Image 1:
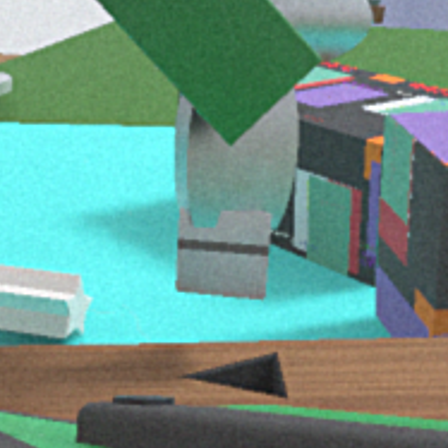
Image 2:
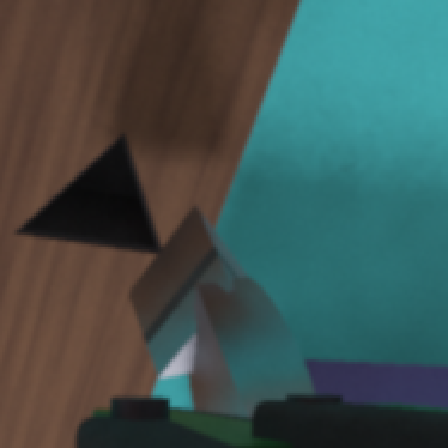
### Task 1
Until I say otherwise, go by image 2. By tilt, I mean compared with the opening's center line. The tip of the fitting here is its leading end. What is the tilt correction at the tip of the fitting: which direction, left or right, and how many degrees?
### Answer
Right, 7°

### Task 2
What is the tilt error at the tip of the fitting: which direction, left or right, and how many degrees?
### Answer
Left, 7°

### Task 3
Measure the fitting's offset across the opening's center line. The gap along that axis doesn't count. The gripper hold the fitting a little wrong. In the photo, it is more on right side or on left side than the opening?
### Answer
Right side

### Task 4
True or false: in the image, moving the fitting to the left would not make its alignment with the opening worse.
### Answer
True

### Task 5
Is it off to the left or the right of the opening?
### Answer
right

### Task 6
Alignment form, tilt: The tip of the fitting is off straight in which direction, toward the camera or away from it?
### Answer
The tip is off straight by 8° toward the camera.

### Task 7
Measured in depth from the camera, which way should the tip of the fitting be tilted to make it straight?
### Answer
Away from the camera

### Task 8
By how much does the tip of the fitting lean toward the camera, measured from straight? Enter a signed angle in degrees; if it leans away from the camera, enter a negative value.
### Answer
8°

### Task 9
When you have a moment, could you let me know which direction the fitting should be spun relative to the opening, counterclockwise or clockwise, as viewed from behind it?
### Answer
Clockwise
